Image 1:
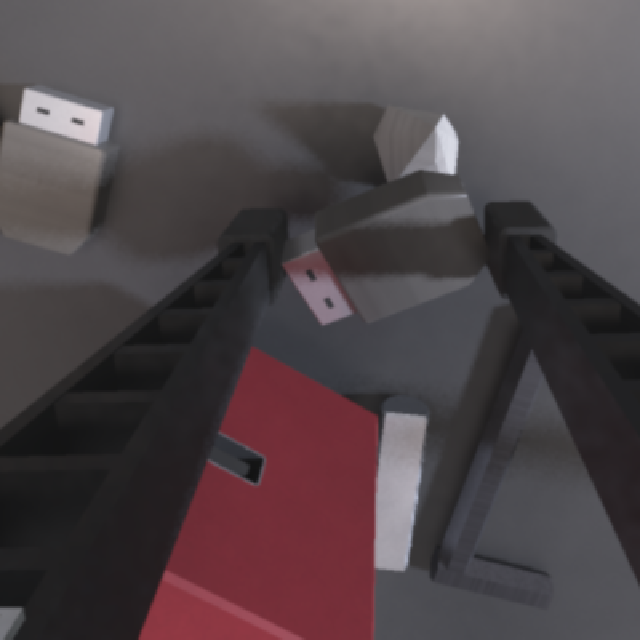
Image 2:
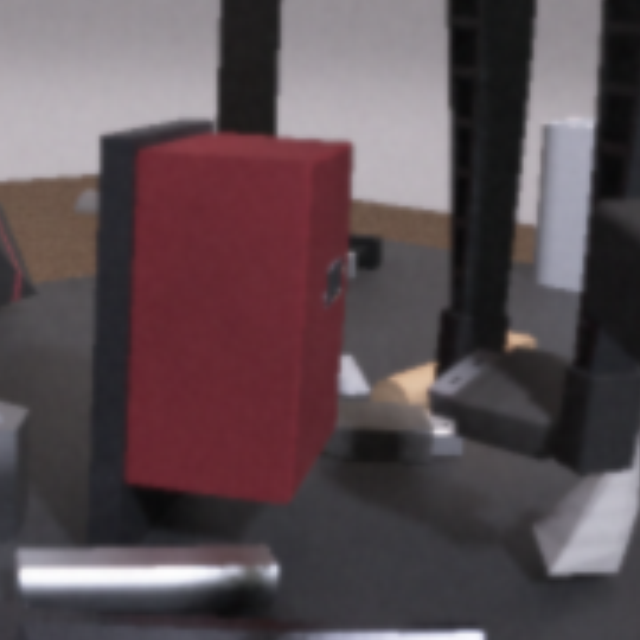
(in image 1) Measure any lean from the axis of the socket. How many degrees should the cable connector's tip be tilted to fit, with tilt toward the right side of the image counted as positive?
35°
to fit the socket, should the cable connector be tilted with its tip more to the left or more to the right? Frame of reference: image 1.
right
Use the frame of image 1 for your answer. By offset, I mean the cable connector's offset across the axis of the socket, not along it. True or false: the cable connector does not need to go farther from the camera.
True
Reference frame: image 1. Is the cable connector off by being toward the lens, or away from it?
Away from the lens, 18.3 mm.
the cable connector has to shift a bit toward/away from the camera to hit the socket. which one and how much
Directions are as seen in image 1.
toward, 18.3 mm
